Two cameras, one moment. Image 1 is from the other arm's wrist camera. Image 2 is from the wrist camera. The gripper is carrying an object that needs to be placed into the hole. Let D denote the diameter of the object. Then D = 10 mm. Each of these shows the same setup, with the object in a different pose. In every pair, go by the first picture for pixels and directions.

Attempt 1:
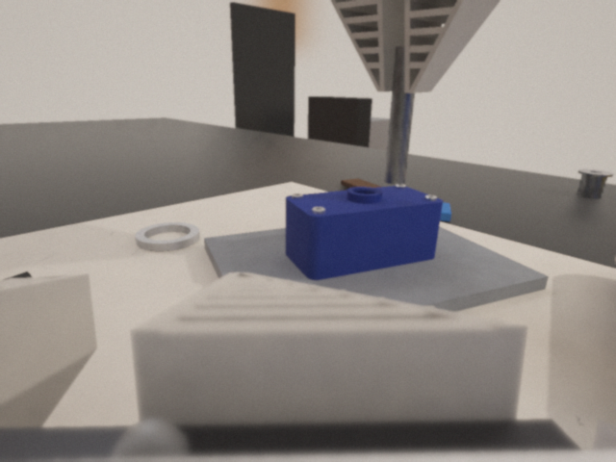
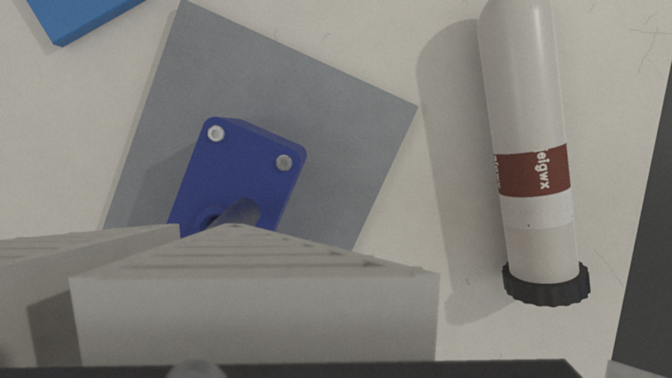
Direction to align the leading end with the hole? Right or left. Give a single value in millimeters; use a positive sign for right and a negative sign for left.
-14

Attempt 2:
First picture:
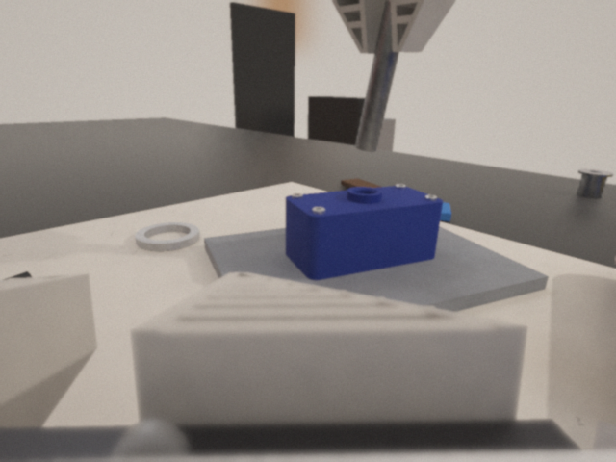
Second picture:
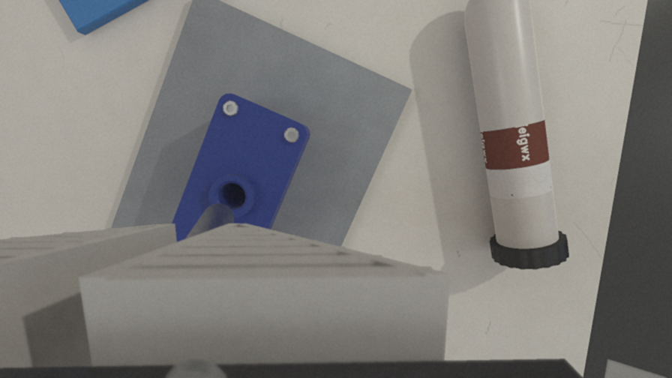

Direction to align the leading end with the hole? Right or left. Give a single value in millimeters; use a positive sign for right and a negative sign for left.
1

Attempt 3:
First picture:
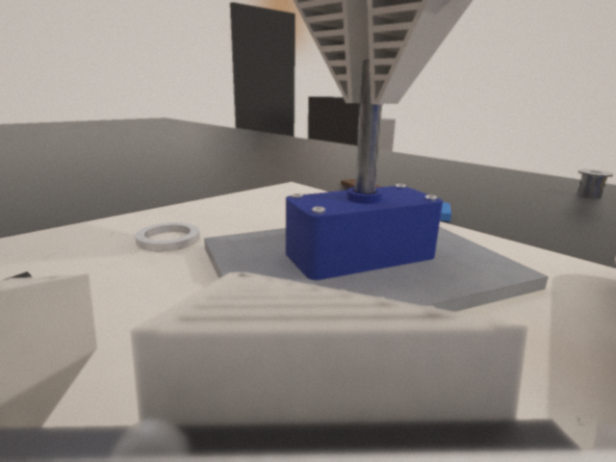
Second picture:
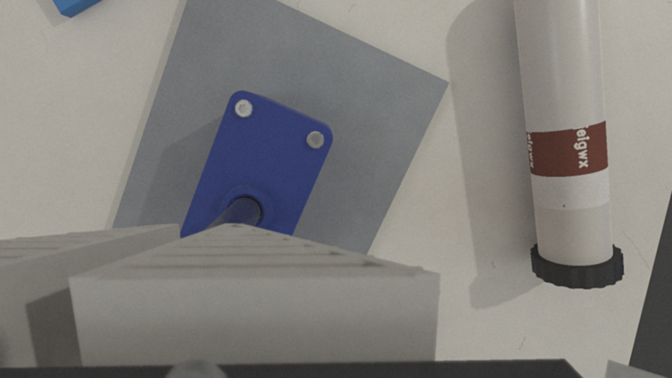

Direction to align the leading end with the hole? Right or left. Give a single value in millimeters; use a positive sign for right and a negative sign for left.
0

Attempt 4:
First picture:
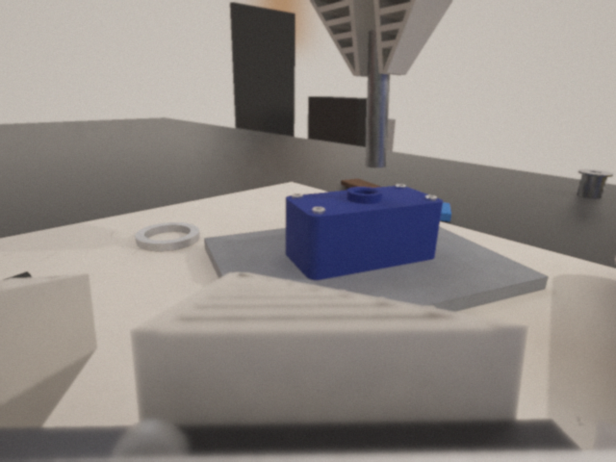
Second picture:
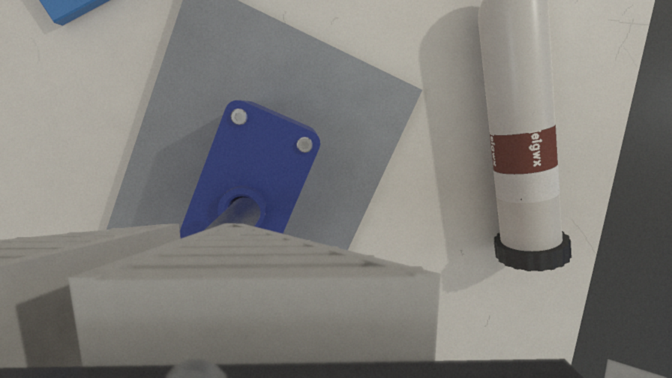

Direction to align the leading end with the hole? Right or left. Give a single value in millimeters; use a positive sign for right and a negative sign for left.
-4

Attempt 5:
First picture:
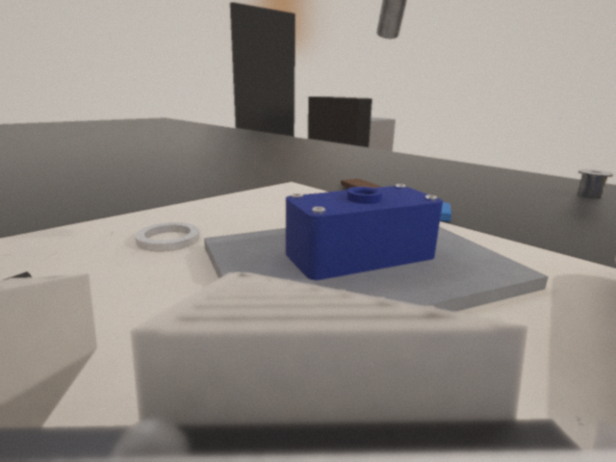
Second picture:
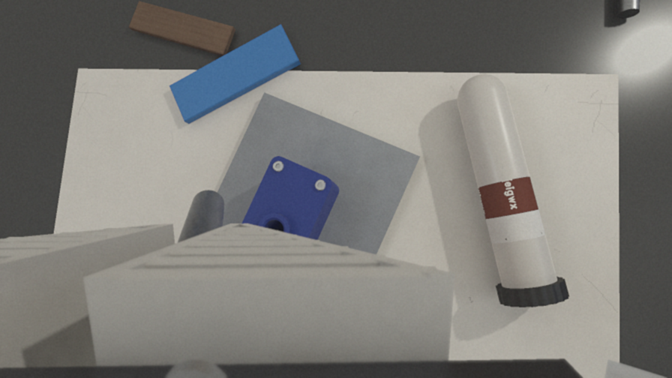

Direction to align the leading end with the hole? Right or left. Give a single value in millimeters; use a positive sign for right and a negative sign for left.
-5
